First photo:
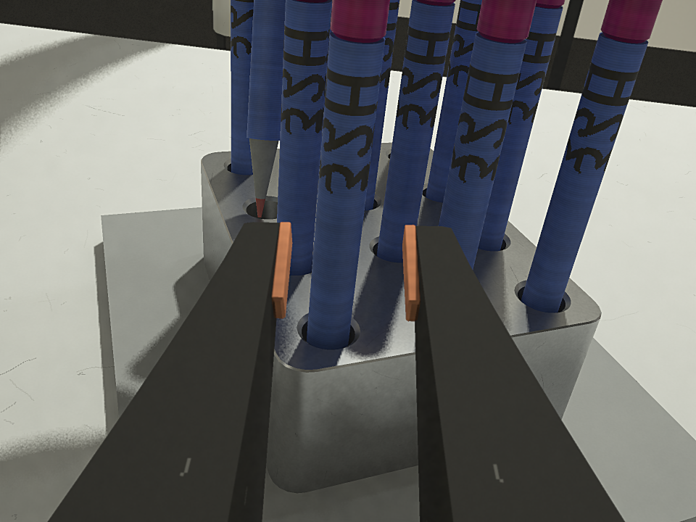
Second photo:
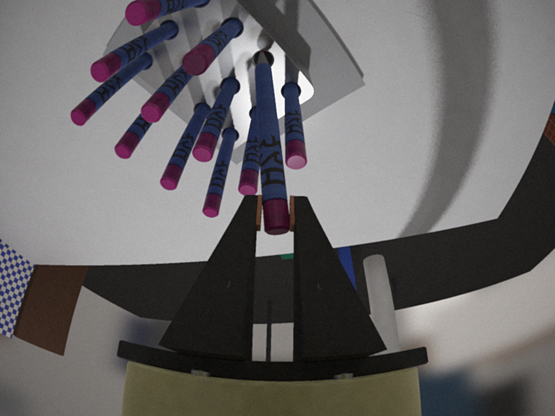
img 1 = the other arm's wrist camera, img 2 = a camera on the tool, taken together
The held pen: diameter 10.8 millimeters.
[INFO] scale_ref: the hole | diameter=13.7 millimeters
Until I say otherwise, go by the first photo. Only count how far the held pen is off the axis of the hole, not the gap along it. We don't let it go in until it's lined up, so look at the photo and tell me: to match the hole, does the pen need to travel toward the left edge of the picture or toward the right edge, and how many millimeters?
Toward the right edge, 2.4 mm
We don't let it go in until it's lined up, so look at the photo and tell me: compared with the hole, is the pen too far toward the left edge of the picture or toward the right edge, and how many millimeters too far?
Toward the left edge, 2.4 mm
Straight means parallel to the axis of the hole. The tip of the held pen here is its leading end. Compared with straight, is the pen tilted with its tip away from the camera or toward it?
It's tilted with its tip toward the camera.
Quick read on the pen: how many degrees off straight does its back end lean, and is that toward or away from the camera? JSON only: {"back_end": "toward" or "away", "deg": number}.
{"back_end": "away", "deg": 18}
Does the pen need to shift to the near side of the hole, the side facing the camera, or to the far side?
far
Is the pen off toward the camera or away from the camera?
toward the camera
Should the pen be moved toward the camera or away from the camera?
away from the camera
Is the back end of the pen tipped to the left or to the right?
right
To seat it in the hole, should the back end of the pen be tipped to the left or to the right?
left
